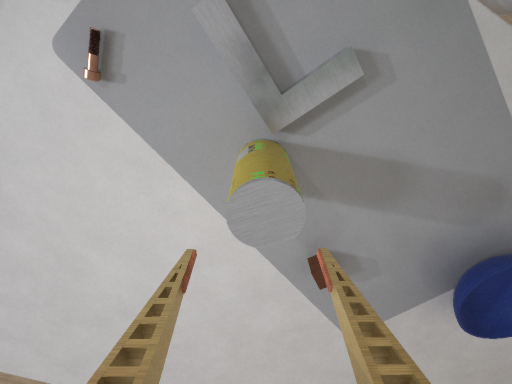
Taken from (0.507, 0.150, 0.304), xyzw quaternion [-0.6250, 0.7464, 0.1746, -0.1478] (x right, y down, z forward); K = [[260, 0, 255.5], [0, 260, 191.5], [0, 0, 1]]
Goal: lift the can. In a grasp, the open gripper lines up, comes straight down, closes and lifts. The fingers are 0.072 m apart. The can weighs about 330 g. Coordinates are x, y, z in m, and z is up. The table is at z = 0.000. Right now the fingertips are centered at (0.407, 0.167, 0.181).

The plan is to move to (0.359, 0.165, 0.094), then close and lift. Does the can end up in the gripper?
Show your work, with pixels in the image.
Open fingertips: (229, 232) and (303, 231)
Their height above the table: 0.094 m
Way in: clear.
The fingers overlap it by 0.028 m from their tips.
They meet a corner or a slope.
That's too steep for friction to hold.
Answer: No.
